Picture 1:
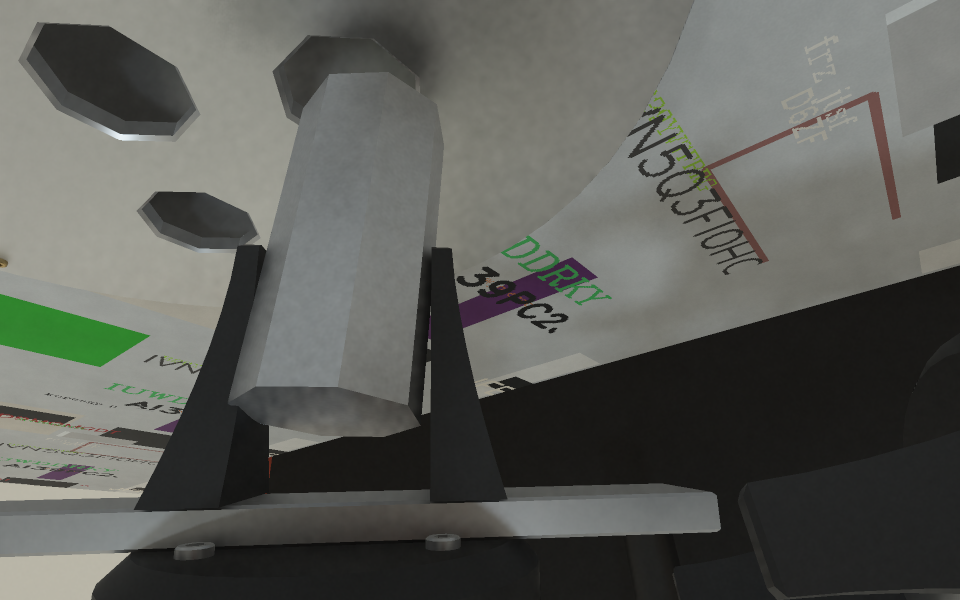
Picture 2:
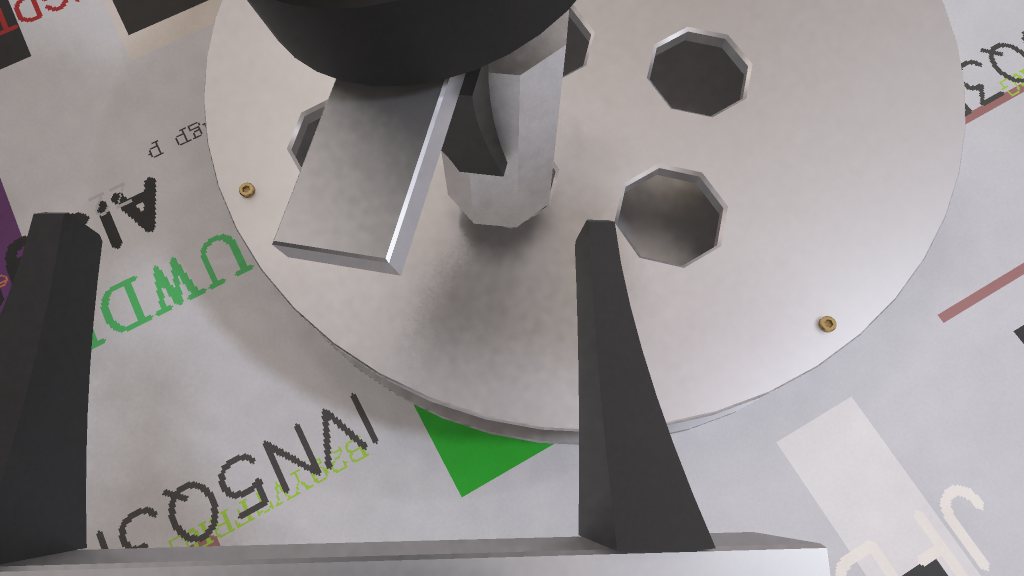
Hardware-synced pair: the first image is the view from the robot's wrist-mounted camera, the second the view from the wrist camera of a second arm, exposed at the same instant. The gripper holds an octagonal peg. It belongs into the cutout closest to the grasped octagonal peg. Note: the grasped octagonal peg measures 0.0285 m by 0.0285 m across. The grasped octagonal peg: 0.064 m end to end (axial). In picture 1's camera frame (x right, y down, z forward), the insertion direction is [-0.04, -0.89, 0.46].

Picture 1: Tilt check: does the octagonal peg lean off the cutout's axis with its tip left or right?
Right
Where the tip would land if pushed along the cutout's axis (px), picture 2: (501, 196)
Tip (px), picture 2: (500, 180)
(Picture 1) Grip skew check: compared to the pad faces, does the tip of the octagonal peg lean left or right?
Right
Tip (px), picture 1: (376, 127)
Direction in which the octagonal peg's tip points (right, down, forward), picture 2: [-0.01, 0.38, 0.92]
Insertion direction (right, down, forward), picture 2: [0.01, 0.32, 0.95]
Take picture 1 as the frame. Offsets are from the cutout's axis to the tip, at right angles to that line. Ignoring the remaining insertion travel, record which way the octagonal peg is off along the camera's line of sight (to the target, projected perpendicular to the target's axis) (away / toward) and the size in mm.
Toward, 2 mm
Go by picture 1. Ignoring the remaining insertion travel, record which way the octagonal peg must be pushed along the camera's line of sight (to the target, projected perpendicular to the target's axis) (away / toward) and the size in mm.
Away, 2 mm
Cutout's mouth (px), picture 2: (503, 177)
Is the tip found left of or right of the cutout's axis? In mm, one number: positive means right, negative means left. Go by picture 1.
6
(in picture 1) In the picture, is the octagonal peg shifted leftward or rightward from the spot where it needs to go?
It's shifted rightward.
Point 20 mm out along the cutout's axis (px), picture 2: (501, 142)
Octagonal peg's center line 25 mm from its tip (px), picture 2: (499, 129)
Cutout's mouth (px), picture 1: (350, 98)
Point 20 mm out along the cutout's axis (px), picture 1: (343, 165)
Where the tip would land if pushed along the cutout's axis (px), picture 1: (378, 95)
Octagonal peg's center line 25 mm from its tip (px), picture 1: (360, 220)
